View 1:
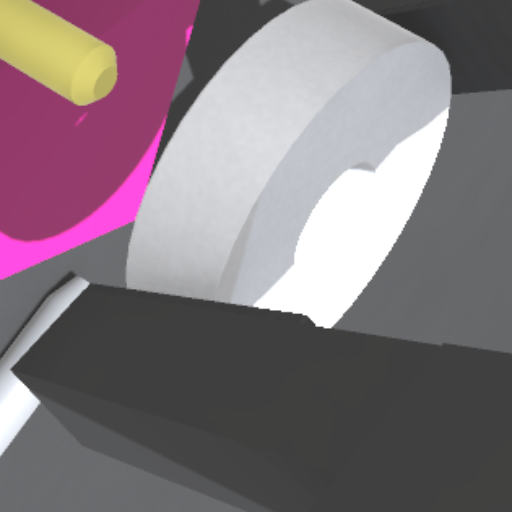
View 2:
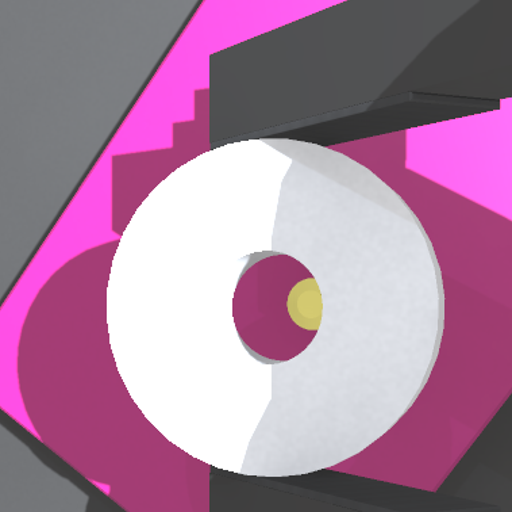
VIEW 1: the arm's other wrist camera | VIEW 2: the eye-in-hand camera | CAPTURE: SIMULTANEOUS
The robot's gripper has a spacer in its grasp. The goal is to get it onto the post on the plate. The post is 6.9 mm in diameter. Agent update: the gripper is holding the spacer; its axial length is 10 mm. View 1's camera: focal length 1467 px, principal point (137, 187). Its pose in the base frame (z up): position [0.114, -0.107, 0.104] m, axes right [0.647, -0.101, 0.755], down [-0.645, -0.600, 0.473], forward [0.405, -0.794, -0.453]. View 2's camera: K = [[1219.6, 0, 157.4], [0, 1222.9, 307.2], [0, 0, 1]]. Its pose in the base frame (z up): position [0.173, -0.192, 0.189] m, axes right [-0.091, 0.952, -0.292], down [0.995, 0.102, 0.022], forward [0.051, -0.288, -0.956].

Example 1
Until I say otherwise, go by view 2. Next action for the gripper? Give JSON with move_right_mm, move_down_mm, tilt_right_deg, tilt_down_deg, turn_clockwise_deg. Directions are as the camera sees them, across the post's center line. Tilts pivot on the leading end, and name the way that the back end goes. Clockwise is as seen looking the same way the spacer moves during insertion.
{"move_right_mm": -0.1, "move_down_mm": 0.0, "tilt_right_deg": 0, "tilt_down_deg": 1, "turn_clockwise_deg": 0}
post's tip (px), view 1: (105, 82)
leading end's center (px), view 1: (253, 169)
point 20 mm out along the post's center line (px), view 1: (261, 175)
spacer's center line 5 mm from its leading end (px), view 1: (294, 195)
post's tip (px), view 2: (310, 304)
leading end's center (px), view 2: (283, 307)
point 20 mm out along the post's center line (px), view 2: (281, 307)
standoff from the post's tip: 19.0 mm
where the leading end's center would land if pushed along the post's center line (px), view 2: (311, 304)
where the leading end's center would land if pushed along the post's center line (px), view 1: (105, 82)
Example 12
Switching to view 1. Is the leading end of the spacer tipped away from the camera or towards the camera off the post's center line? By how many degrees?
away, 0.5 deg
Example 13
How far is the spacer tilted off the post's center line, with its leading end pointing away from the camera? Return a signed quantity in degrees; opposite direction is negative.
+0.5
